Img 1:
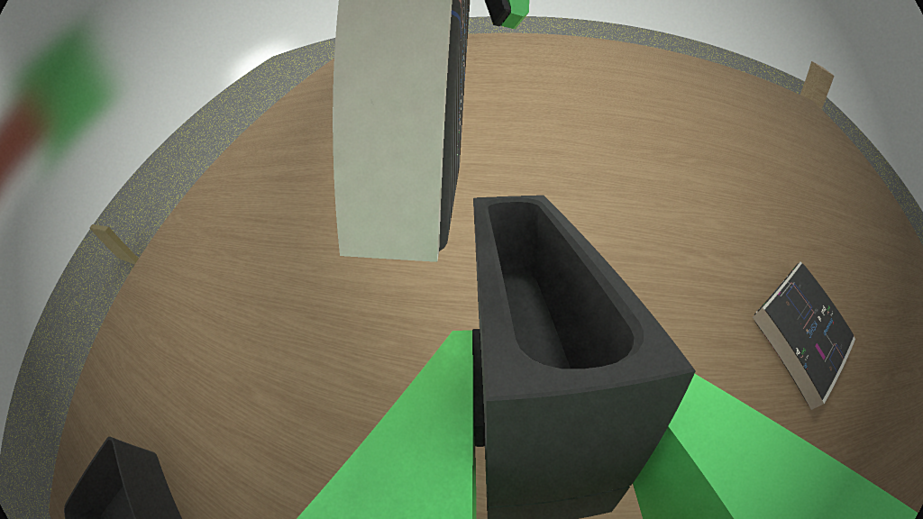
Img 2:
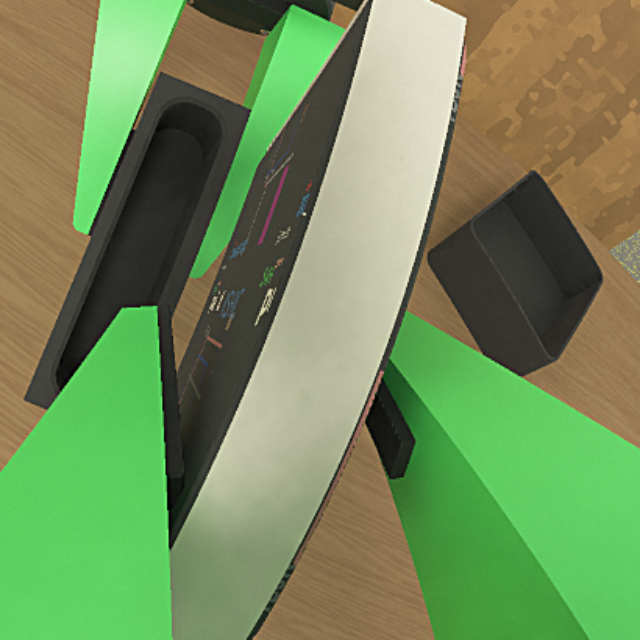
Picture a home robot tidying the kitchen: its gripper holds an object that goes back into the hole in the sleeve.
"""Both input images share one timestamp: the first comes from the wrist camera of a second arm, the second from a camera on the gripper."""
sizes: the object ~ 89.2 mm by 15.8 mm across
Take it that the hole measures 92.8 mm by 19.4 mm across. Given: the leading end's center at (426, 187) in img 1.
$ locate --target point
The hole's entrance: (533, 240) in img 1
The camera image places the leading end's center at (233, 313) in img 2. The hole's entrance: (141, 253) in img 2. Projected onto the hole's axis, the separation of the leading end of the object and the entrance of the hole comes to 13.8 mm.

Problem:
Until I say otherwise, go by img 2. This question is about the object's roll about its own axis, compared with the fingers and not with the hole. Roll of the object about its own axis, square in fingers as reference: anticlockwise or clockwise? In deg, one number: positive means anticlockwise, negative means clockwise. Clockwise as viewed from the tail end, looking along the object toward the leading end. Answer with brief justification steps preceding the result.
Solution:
Across its leading end, its midline runs from (167, 467) to (290, 157)
Square in the fingers, that would run from (241, 477) to (219, 146)
So it's rolled about 26° clockwise
Answer: -26

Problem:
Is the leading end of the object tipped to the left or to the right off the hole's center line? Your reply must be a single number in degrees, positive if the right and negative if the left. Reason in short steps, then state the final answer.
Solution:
Leading end at (233, 313)
50 mm back along its center line: (273, 317)
If it were straight, that would be at (301, 333)
The difference has a component of 28.2 px to the left
At about 5.44 px/mm, that's 28.2 / 5.44 = 5.2 mm
Its tail end leans asin(5.2 / 50) = 6° that way, so its leading end points to the right
Answer: 6

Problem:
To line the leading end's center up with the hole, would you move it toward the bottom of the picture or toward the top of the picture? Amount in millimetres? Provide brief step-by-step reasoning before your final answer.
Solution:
Leading end at (233, 313), hole at (141, 253)
Gap along the axis ≈ 13.8 mm
Pushed straight in, it lands at (222, 309)
Its miss has a component of 57.5 px toward the bottom of the picture
Scale that way ≈ 3.56 px/mm
Offset = 57.5 / 3.56 = 16.2 mm
Answer: up, 16.2 mm

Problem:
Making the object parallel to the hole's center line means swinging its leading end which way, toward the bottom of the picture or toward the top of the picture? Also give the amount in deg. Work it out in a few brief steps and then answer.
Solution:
Leading end at (233, 313)
50 mm back along its center line: (273, 317)
If it were straight, that would be at (301, 333)
The difference has a component of 17.8 px toward the top of the picture
At about 5.75 px/mm, that's 17.8 / 5.75 = 3.1 mm
Its tail end leans asin(3.1 / 50) = 4° that way, so its leading end points toward the bottom of the picture
Answer: up, 4°

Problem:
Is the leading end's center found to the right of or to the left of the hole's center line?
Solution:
right

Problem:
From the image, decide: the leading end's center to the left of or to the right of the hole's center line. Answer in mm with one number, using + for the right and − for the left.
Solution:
22.7
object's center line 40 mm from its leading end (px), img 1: (433, 36)
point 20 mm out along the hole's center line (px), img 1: (533, 162)
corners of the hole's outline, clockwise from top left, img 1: (486, 199), (535, 198), (652, 351), (523, 367)
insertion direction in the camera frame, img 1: [0.06, 0.91, 0.40]
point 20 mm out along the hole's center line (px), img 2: (148, 250)
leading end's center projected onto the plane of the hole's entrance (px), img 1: (430, 236)

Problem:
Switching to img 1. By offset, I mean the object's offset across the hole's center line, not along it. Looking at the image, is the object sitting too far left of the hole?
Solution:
Yes

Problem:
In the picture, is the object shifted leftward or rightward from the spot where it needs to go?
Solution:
It's shifted leftward.

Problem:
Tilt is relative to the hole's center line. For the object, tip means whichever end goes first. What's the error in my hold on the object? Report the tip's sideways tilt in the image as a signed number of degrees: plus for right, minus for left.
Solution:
-7°
